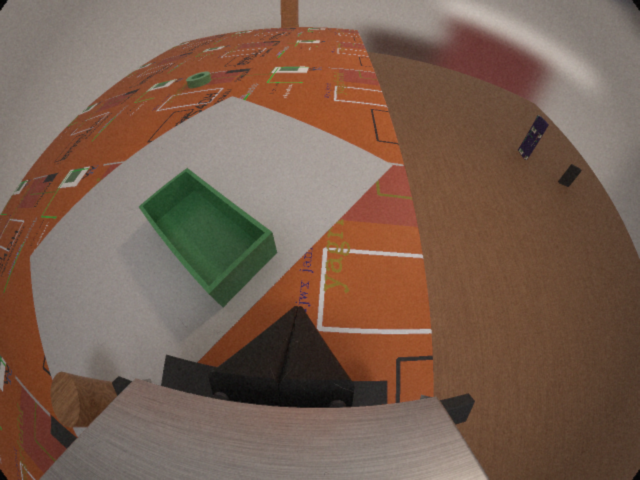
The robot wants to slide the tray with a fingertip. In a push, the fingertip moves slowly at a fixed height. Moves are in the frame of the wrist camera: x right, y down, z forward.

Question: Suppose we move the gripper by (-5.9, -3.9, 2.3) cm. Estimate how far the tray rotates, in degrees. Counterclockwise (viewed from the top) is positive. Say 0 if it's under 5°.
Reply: 0
